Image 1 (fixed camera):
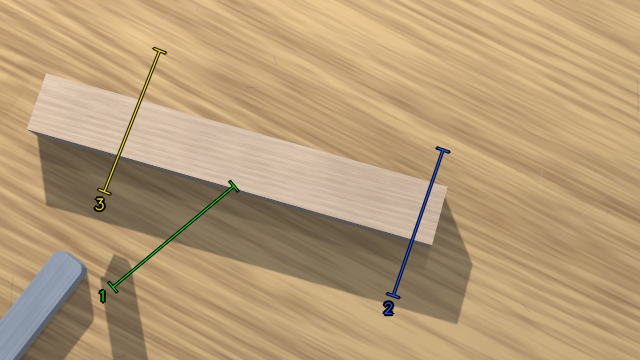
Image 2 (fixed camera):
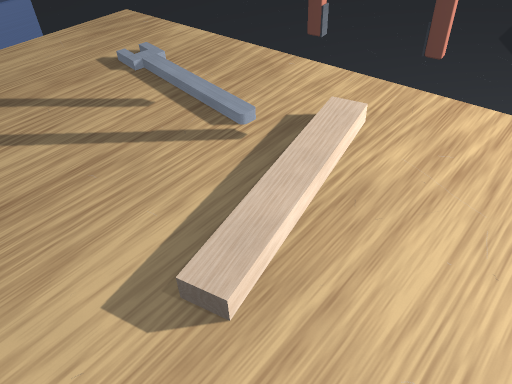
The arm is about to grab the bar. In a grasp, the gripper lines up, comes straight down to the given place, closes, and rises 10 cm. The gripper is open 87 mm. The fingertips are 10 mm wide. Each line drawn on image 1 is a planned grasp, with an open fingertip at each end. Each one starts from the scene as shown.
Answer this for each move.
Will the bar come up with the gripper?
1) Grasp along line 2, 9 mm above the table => Yes
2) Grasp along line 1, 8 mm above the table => No
